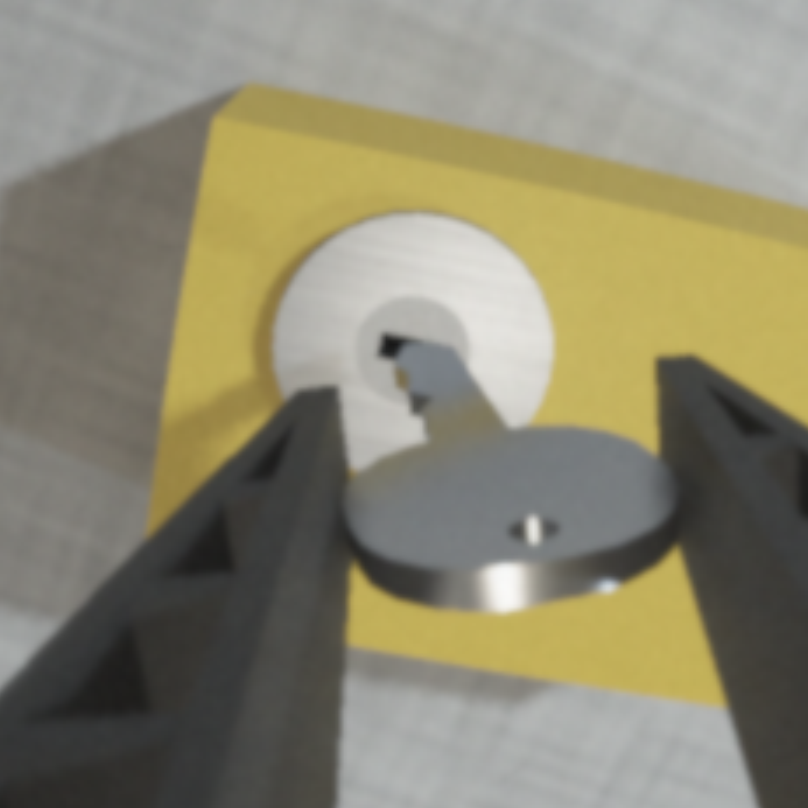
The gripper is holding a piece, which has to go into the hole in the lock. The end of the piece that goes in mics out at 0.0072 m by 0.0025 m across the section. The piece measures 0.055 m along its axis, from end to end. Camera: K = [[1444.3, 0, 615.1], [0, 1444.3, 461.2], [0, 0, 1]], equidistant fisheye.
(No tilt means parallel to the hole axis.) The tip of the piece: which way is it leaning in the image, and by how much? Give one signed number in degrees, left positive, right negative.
11°
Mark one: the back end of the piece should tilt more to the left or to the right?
left
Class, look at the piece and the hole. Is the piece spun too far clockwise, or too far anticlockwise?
anticlockwise
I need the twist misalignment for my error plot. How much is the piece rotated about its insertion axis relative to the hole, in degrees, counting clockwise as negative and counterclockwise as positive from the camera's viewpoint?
17°
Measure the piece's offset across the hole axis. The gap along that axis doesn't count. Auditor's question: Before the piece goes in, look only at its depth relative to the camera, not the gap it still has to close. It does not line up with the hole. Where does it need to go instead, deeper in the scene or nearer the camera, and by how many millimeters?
Deeper in the scene, 3 mm
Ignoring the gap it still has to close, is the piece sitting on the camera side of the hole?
Yes
